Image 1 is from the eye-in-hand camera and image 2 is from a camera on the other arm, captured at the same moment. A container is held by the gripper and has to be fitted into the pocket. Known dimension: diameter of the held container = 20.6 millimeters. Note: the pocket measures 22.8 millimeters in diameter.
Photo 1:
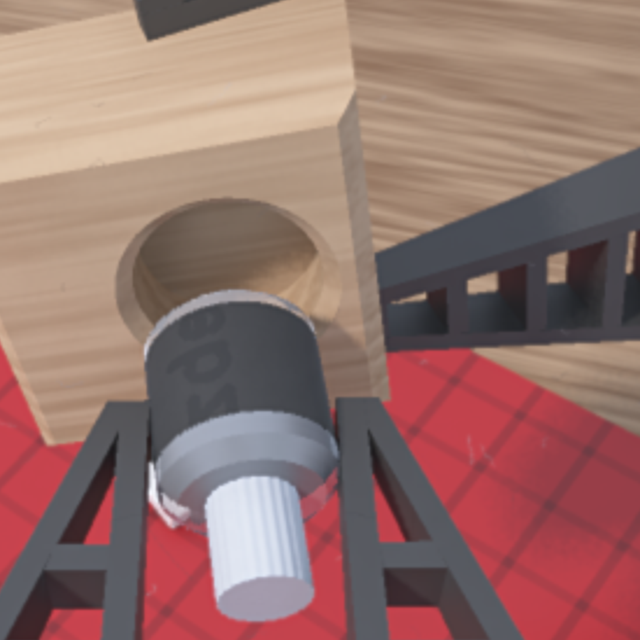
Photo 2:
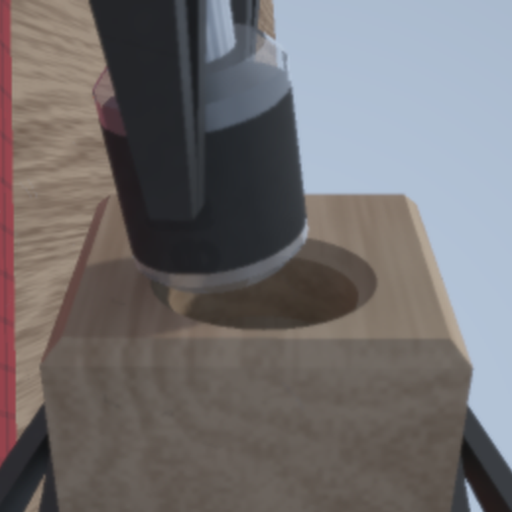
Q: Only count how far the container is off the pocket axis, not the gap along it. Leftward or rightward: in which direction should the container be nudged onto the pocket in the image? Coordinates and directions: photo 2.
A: Rightward

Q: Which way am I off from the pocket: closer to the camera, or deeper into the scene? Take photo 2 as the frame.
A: Deeper into the scene.

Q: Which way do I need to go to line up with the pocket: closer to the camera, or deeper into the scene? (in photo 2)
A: Closer to the camera.

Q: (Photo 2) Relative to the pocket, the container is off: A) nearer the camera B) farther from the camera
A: B

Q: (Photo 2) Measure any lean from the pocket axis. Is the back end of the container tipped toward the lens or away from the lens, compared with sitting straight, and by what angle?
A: Toward the lens, 5°

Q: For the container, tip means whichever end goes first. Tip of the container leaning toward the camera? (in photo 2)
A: No

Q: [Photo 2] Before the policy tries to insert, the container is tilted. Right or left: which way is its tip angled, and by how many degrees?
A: Right, 9 degrees
